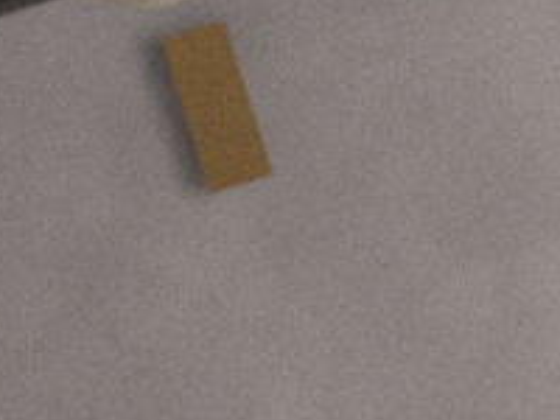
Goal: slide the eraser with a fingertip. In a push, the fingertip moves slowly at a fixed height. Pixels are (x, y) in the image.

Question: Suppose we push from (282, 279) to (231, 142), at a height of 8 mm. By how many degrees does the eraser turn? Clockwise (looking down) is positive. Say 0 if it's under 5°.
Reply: 0
